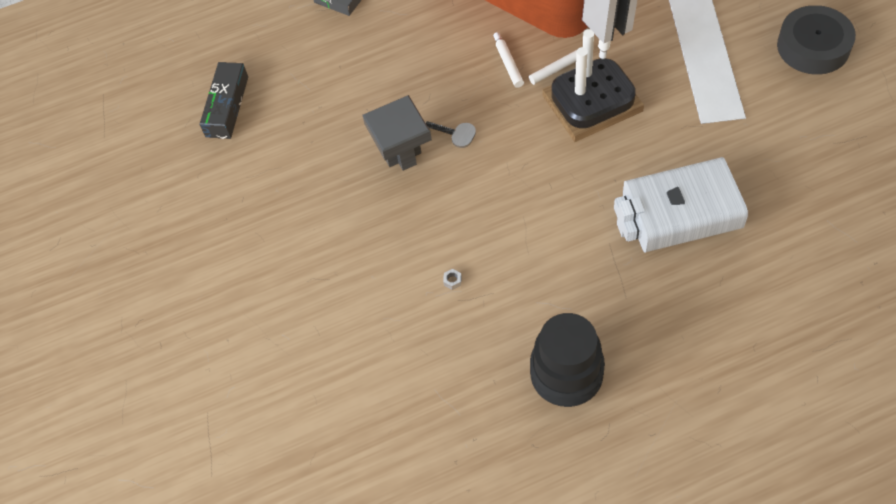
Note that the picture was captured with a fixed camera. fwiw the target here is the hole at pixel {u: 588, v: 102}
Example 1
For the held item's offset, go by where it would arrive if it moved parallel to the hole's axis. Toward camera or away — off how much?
1.3 mm away from the camera.
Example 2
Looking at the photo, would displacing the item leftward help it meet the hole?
Yes
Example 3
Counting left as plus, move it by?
6.4 mm
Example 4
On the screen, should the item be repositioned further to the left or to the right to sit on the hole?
It should be repositioned further to the left.
